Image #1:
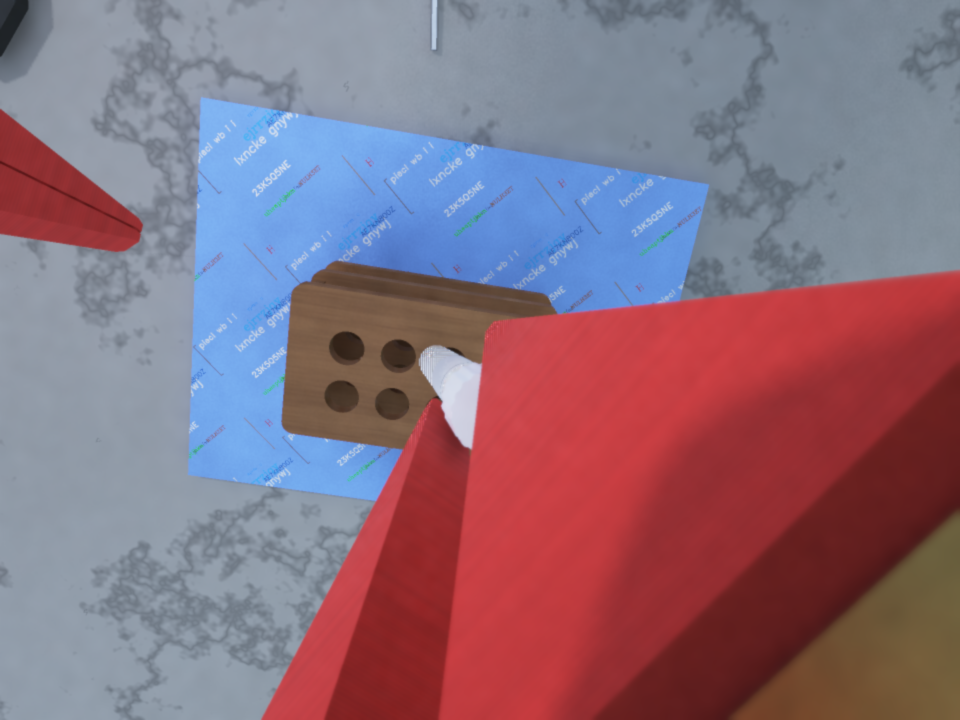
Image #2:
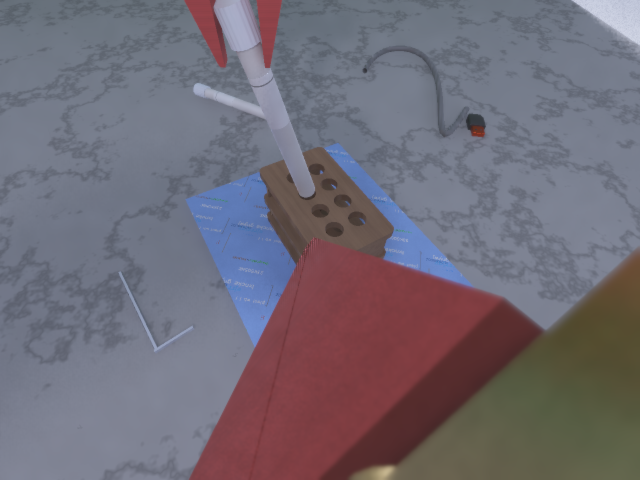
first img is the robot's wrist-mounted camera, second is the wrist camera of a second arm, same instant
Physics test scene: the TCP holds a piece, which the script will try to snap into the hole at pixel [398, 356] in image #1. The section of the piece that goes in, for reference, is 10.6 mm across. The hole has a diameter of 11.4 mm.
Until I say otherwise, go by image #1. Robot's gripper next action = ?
Swing the piece's back end 4° left and 15° to the far side, pivoting on its leading end. Move the piece 12 mm left and 4 mm to the far side. Then guide it straight in.
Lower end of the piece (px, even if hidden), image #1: [436, 361]
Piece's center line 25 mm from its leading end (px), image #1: [443, 368]
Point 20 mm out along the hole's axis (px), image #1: [390, 375]
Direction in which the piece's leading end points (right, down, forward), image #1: [-0.15, -0.07, 0.99]
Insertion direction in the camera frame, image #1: [-0.01, -0.29, 0.96]
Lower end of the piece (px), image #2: [307, 191]
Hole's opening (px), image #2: [320, 210]
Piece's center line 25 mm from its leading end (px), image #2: [295, 162]
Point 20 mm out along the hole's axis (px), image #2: [321, 188]
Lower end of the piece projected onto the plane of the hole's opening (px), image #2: [307, 199]
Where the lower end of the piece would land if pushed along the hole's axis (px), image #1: [437, 355]
